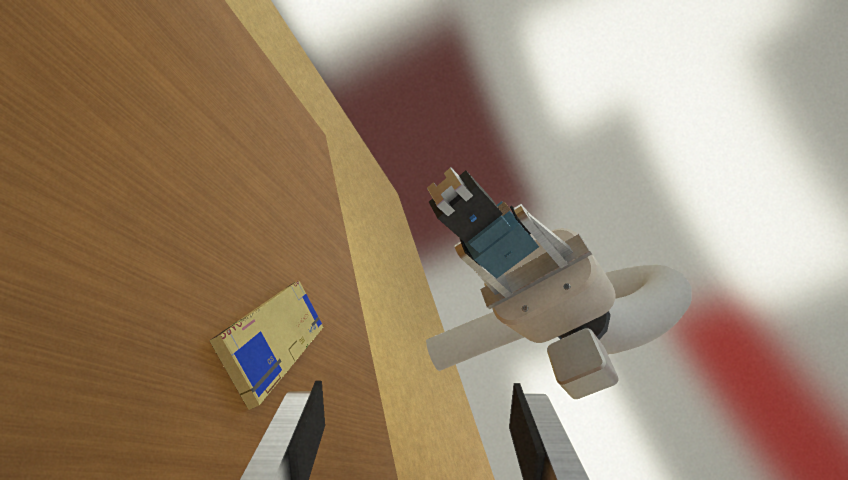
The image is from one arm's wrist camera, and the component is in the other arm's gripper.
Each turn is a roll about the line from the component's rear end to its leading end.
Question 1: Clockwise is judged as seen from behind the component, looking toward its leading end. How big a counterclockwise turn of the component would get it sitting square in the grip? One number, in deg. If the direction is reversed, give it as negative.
9
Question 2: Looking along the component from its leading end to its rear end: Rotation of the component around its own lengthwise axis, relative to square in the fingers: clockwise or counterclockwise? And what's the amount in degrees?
9° counterclockwise
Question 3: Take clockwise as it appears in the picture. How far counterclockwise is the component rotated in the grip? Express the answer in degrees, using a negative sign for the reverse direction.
9
